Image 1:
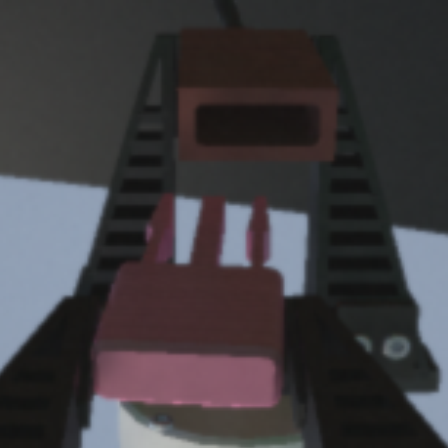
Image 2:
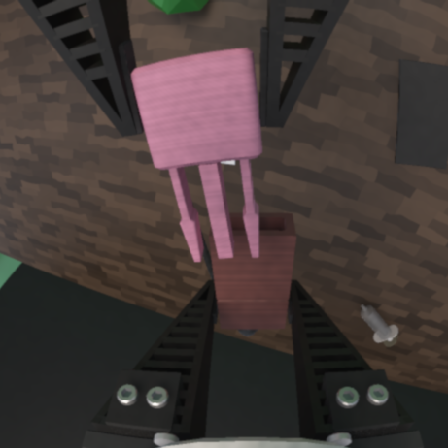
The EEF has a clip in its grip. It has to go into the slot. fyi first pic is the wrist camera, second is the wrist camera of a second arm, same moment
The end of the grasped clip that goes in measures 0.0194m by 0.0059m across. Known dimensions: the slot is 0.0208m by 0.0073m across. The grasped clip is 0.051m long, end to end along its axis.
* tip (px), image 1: x=214, y=211
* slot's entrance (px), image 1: x=257, y=124
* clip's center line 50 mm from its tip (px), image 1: x=185, y=375
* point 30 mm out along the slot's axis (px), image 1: x=272, y=194
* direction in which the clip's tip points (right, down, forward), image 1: [0.09, -0.49, 0.87]
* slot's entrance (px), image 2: x=252, y=223
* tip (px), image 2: x=226, y=252
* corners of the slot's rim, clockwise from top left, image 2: x=220, y=217, x=285, y=217, x=287, y=230, x=218, y=230
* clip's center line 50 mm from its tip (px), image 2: x=191, y=58
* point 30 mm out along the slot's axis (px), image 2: x=252, y=130
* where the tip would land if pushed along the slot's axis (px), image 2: x=227, y=254
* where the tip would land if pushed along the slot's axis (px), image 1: x=214, y=208
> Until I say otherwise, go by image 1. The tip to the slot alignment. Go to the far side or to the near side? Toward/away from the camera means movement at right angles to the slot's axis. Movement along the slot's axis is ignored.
near side
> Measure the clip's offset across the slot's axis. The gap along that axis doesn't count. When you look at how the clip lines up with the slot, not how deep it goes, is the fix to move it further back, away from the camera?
No
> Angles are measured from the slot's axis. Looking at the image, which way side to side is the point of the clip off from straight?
Right
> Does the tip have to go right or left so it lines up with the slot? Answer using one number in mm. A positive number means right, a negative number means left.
9
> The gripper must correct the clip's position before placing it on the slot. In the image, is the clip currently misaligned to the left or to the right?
To the left
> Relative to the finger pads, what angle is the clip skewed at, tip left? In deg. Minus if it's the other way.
-5
